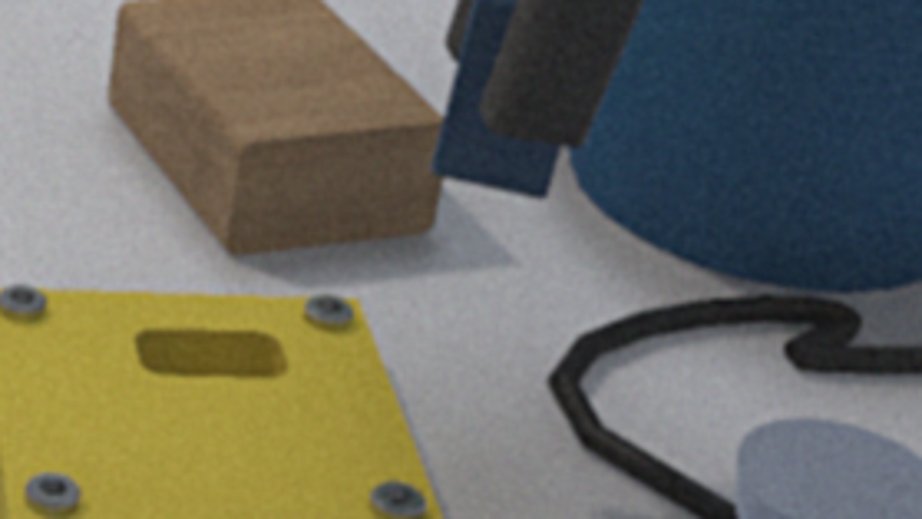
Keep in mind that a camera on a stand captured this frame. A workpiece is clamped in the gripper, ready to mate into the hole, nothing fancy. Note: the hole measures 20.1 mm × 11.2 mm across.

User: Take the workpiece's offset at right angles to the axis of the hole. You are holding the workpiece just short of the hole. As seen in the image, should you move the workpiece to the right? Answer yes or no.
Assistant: No

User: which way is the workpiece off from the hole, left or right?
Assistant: right

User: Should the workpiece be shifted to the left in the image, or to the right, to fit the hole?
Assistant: It should be shifted to the left.

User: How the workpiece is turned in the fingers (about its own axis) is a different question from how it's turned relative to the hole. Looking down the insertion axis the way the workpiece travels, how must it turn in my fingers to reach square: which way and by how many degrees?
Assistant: Counterclockwise, 17 degrees

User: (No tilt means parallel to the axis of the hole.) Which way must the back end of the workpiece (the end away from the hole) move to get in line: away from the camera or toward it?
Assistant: Toward it

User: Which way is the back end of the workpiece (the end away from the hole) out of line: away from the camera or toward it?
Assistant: Away from the camera

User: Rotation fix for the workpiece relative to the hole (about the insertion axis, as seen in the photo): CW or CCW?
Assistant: CCW
